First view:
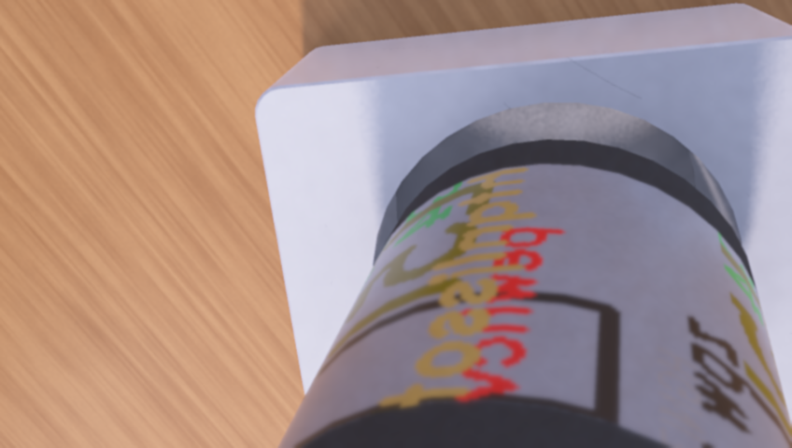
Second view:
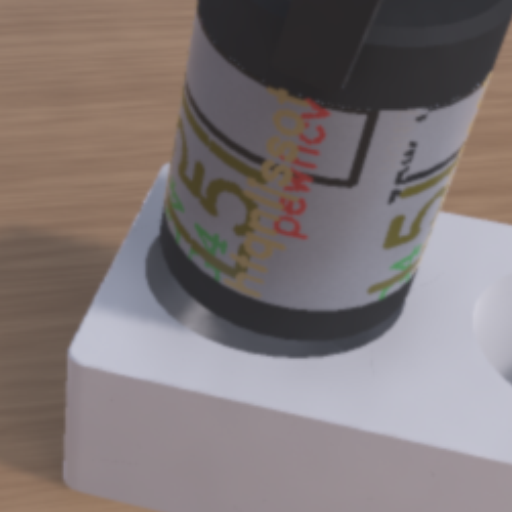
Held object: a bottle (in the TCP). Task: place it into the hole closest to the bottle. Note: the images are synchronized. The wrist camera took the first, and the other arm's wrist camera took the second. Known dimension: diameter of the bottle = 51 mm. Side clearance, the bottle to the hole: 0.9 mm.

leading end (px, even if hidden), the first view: (559, 304)
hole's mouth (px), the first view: (553, 281)
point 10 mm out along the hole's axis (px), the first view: (557, 312)
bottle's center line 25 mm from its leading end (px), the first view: (544, 418)
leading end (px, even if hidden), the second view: (284, 253)
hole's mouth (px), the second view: (274, 274)
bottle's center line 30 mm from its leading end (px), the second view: (316, 135)
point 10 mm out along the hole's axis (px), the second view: (281, 233)
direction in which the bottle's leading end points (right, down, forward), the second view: [-0.10, 0.69, 0.72]
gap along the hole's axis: 5.3 mm
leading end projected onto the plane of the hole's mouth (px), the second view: (281, 274)
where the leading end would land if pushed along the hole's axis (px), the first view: (556, 288)
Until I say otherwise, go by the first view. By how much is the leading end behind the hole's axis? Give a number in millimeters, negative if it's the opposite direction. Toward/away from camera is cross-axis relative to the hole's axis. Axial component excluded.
+1.3
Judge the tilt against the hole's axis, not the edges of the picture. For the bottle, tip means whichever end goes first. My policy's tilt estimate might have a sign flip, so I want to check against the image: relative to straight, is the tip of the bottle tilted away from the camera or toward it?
The tip is tilted toward the camera.
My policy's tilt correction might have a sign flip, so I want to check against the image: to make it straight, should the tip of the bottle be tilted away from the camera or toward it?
The tip should be tilted away from the camera.
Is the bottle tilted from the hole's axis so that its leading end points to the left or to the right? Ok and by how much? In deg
right, 8 degrees
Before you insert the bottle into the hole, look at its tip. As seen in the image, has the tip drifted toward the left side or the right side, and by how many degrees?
The right side, 8 degrees
